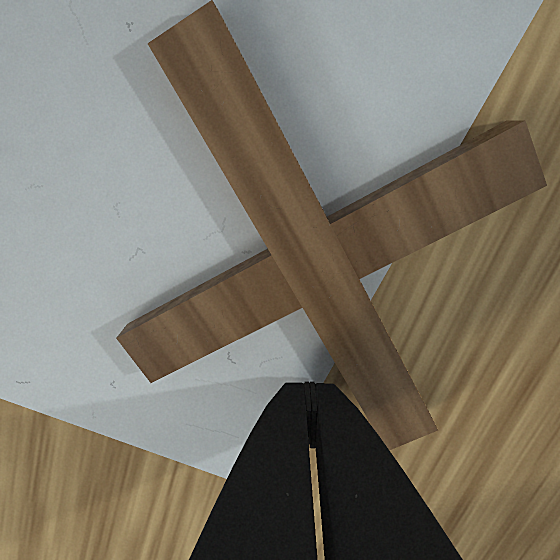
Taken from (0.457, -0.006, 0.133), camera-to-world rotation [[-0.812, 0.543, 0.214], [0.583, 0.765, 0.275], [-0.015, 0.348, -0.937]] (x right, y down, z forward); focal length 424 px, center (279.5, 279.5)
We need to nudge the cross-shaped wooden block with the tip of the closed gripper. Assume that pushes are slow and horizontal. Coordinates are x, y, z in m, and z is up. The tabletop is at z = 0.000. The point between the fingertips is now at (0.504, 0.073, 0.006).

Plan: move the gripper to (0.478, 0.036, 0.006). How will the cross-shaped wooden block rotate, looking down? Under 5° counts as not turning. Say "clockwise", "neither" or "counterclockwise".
neither

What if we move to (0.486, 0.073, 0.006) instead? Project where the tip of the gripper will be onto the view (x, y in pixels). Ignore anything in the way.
(352, 373)

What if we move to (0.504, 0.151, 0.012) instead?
(420, 544)
